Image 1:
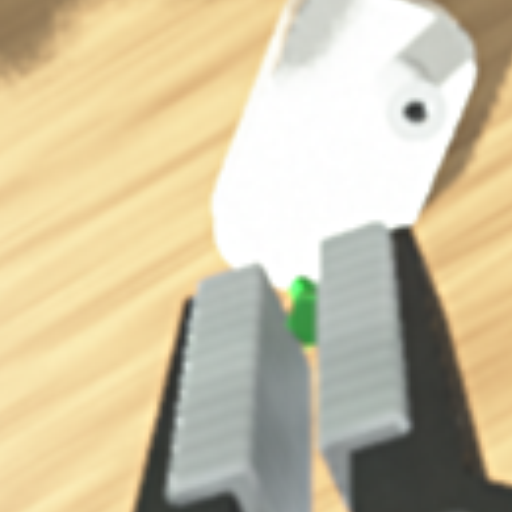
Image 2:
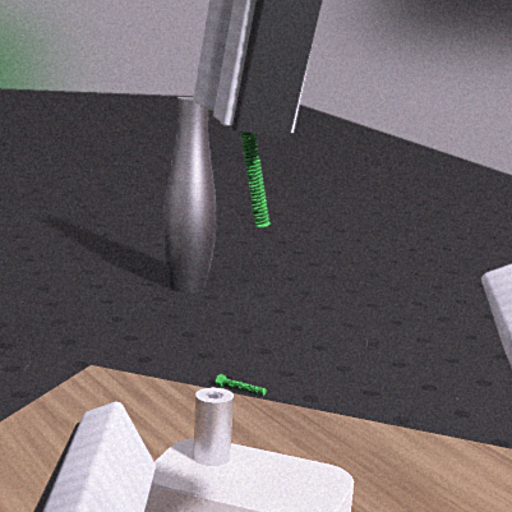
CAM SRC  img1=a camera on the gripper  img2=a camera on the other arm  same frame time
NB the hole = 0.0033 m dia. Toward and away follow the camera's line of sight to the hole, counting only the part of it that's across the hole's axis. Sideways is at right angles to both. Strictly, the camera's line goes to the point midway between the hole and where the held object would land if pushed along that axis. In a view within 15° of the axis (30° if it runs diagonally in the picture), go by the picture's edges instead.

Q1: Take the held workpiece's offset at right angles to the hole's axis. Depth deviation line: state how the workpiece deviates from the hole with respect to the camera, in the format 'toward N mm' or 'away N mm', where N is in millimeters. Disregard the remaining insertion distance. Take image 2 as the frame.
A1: toward 18.2 mm
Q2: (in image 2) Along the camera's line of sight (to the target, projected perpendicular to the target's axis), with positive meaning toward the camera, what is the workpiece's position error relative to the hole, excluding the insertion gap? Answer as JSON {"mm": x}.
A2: {"mm": 18.2}
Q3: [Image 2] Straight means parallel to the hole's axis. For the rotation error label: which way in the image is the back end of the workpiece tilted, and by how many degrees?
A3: Left, 12°
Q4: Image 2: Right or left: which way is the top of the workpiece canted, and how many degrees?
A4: Left, 12 degrees
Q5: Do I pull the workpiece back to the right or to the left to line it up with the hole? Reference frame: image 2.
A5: left
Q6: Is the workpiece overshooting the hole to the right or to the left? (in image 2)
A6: right
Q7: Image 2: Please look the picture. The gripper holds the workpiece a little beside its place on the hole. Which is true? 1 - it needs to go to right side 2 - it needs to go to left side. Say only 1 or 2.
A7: 2
